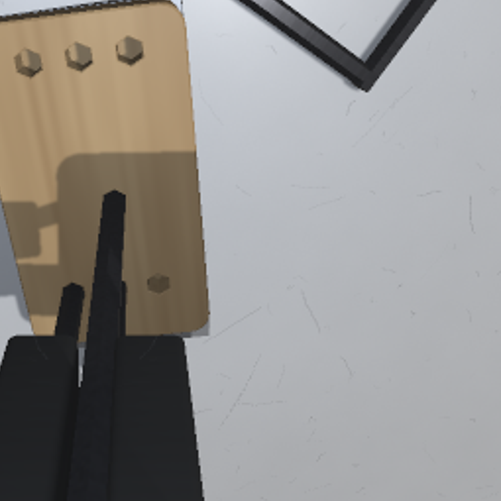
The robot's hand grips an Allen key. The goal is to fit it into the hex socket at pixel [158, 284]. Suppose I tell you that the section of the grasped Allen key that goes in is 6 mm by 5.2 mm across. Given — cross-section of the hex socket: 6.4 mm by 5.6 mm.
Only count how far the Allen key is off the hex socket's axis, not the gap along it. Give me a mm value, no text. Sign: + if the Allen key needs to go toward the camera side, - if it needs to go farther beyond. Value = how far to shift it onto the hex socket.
-26.3
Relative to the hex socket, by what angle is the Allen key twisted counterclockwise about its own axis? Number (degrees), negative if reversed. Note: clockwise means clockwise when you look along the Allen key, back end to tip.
-7
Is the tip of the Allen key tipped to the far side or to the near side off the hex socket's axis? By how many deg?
Near side, 7°
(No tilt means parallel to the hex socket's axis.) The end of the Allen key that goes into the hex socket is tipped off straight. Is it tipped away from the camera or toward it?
toward
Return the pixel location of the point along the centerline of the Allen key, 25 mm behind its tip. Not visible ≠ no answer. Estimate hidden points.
[108, 269]
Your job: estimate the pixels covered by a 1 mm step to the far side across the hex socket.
3.2
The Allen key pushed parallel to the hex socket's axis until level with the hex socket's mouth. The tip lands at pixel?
[115, 194]
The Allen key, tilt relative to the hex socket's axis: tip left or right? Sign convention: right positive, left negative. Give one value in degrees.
1
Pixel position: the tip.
[114, 199]
